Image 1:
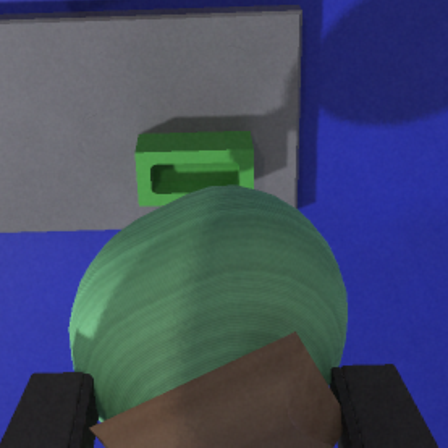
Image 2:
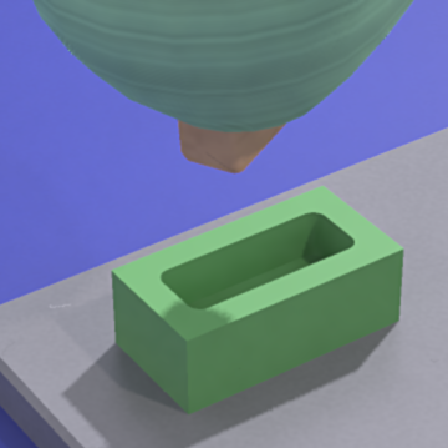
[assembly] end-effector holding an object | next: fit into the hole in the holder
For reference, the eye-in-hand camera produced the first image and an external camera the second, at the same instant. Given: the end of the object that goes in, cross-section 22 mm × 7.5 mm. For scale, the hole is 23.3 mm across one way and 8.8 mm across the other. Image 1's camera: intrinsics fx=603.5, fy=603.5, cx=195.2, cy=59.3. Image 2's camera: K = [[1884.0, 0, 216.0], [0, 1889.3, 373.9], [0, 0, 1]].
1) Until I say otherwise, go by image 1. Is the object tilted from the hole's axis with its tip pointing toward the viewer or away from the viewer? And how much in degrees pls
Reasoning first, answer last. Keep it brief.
If it were straight, the object would be seen about 34° from end-on
It's seen about 34° from end-on
Its back end leans 34 - 34 = 0°
So: 0°

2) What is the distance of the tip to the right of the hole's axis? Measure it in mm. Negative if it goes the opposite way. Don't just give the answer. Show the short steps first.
Tip at [195, 221], hole at [195, 178]
Gap along the axis ≈ 19.6 mm
Pushed straight in, it lands at [195, 178]
Its miss has a component of 0.5 px to the right
Scale that way ≈ 3.82 px/mm
Offset = 0.5 / 3.82 = 0.1 mm
So: +0.1

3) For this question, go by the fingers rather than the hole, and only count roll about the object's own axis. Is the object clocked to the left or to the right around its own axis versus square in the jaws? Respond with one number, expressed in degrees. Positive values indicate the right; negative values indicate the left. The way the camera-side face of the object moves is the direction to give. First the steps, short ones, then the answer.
Across its tip, its midline runs from [155, 241] to [235, 202]
Square in the fingers, that would run from [150, 225] to [240, 218]
So it's rolled about 26° to the left
So: -26

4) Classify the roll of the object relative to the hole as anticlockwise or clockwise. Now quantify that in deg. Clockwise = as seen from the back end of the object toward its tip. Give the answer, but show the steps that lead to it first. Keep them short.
Across its tip, its midline runs from [155, 241] to [235, 202]
Matched to the hole, that would run from [150, 225] to [240, 218]
So it's rolled about 26° anticlockwise
So: anticlockwise, 26°

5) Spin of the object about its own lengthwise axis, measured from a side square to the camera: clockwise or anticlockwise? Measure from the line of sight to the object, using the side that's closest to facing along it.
anticlockwise
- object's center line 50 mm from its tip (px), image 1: [220, 411]
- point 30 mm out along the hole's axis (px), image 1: [195, 250]
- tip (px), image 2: [258, 116]
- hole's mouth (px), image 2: [258, 259]
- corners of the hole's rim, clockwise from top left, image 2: [154, 274], [316, 208], [360, 244], [196, 313]
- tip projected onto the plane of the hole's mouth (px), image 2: [257, 259]

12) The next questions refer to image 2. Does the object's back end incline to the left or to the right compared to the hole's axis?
left

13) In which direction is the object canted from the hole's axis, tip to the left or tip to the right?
right
